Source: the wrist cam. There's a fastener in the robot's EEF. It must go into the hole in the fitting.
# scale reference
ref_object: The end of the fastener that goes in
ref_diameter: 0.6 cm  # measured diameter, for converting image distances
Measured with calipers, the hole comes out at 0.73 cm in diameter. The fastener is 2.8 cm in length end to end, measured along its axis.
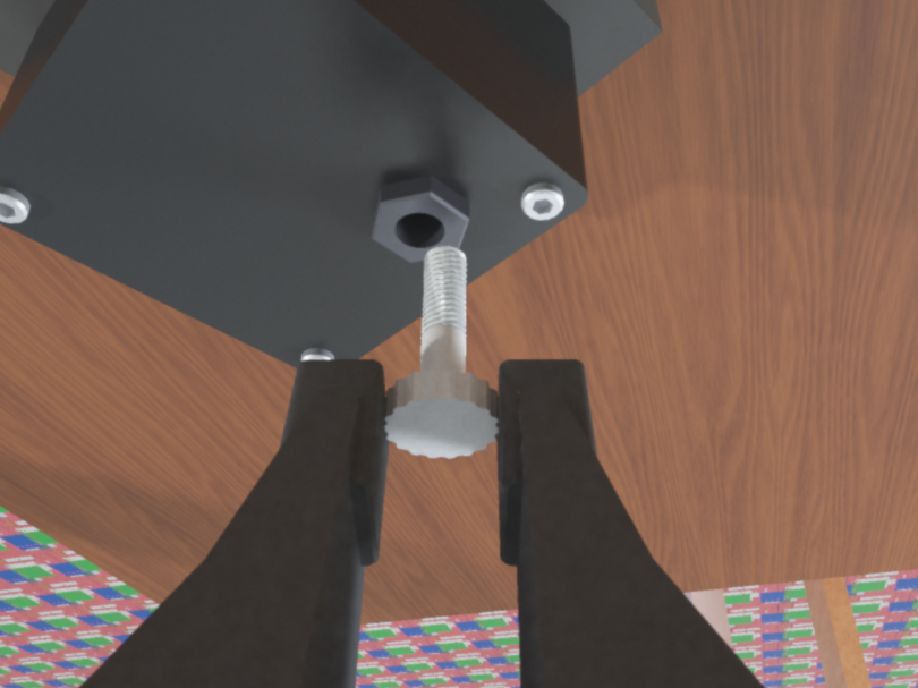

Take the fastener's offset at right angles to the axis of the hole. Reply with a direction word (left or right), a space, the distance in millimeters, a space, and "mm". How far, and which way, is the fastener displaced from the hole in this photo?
right 3.8 mm
